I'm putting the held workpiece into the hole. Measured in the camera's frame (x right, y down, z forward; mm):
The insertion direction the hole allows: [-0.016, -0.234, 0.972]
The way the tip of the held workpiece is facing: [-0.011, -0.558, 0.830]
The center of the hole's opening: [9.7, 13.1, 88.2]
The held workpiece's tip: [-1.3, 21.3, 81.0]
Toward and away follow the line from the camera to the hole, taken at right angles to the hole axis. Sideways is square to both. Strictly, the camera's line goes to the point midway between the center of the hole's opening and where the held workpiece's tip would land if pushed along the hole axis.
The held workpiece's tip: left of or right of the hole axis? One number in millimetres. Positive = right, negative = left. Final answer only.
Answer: -12.0
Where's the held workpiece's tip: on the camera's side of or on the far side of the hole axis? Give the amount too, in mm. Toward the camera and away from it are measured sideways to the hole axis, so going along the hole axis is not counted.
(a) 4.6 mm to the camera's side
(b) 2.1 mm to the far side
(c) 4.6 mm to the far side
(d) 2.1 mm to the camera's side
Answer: c
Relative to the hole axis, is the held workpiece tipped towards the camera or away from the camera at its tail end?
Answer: Away
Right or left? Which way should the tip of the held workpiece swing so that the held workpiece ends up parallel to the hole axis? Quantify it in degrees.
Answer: 3° left
